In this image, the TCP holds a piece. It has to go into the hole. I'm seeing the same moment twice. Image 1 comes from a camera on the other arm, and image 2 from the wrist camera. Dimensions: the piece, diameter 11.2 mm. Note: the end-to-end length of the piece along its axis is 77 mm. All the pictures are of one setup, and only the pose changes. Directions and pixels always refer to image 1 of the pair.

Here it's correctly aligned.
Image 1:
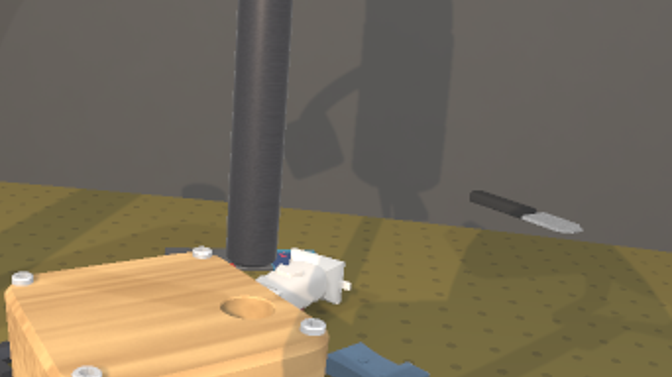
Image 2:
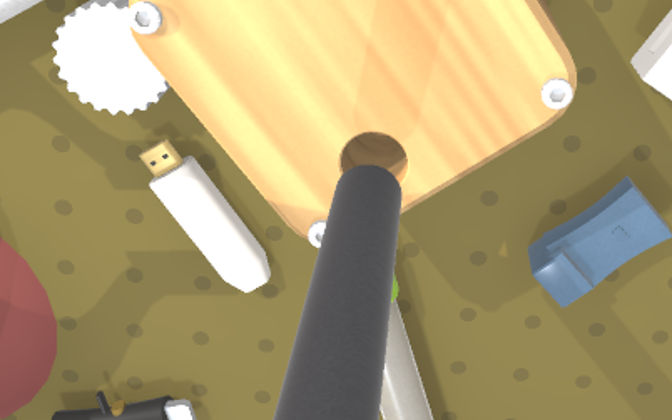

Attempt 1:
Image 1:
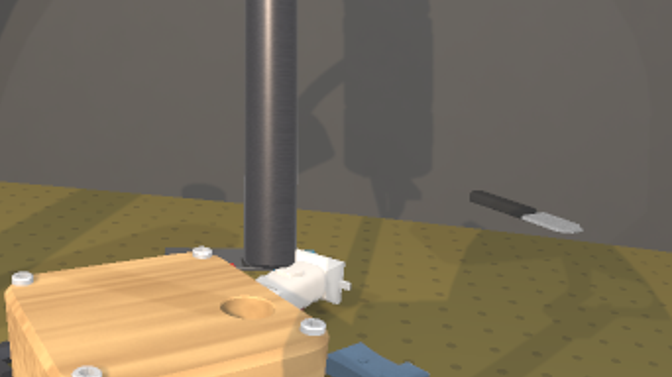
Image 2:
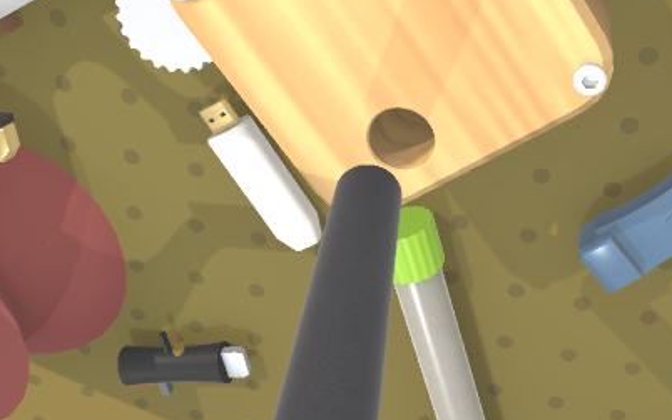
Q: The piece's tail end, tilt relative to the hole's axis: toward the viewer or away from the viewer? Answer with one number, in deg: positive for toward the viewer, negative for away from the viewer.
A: -9

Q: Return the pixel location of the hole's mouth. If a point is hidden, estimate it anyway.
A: (248, 307)

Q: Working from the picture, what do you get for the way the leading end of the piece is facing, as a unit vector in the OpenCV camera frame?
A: [0.00, 0.98, 0.18]
